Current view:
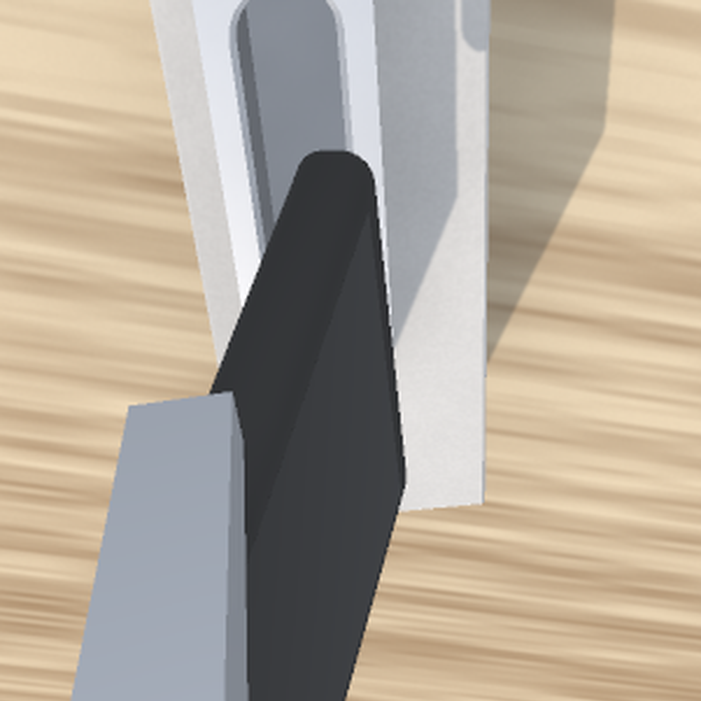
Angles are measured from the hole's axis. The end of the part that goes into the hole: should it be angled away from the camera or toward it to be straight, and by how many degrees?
Away from the camera, 4.9°

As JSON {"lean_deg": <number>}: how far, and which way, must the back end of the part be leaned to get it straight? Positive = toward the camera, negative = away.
{"lean_deg": 4.9}

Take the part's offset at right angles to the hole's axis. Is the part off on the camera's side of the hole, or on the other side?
the other side

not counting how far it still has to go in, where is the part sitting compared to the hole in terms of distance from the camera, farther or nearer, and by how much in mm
farther, 8 mm

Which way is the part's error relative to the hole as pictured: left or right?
Right

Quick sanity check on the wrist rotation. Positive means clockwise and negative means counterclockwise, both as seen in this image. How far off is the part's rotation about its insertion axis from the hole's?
-1.9°

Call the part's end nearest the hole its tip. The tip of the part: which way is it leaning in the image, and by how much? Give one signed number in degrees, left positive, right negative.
-14.9°
